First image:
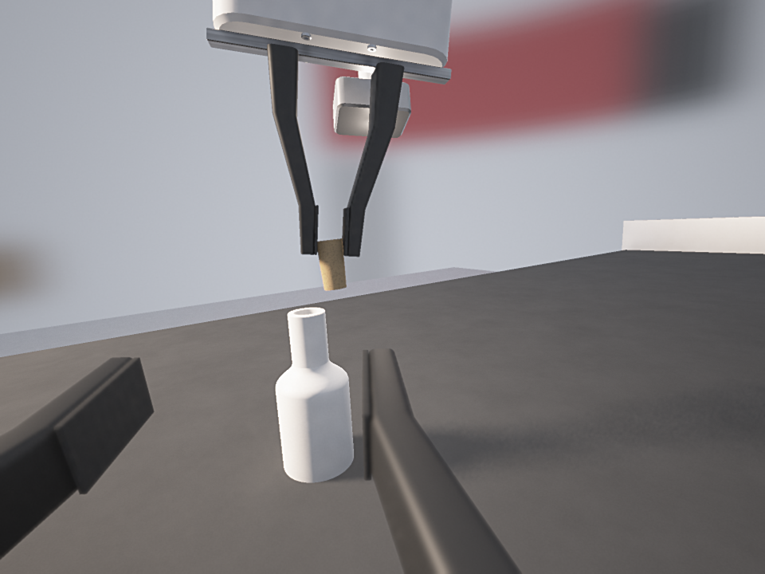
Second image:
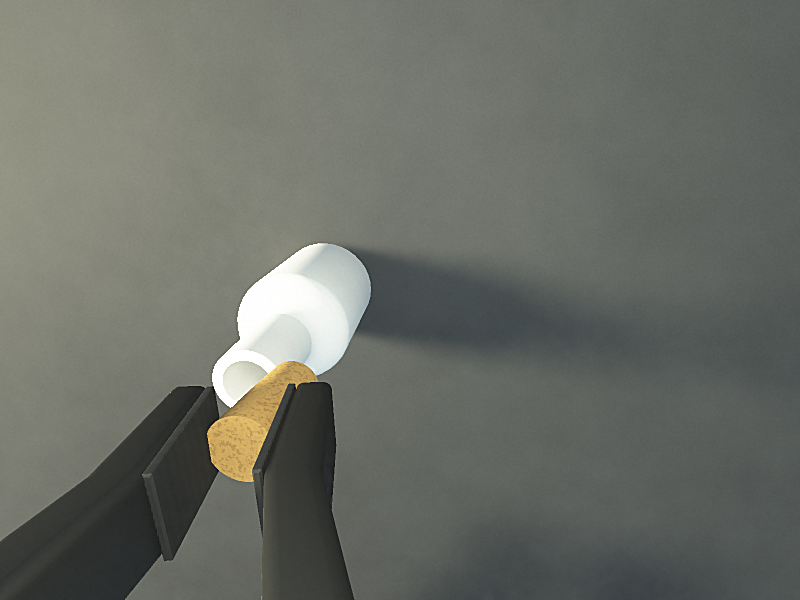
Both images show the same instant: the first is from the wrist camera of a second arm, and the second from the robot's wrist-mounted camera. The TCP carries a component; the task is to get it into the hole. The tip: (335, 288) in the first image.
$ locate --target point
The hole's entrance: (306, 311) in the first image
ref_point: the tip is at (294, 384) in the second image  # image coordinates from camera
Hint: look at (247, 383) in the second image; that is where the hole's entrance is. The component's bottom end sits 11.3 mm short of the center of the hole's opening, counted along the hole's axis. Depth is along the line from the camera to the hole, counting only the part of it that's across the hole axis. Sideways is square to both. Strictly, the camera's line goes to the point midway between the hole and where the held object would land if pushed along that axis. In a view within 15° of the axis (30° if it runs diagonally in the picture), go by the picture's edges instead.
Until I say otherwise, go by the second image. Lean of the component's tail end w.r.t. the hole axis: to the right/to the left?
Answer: left

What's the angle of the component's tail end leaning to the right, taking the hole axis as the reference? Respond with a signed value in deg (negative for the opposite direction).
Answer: -4

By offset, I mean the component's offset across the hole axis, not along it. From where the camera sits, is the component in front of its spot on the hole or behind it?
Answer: in front

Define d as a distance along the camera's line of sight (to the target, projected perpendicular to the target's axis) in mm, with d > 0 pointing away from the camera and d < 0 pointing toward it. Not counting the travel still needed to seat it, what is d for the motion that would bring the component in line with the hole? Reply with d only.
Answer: 16.5

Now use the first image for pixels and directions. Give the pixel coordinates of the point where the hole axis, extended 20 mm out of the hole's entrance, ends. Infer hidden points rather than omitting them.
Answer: (303, 278)

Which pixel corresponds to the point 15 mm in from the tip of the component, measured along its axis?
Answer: (332, 263)

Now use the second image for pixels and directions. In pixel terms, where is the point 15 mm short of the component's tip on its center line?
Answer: (270, 413)

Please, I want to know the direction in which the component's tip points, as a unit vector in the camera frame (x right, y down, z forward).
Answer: [0.12, -0.29, 0.95]

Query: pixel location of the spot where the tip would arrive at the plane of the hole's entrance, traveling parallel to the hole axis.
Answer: (306, 364)

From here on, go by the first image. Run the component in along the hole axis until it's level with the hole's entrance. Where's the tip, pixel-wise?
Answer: (336, 306)
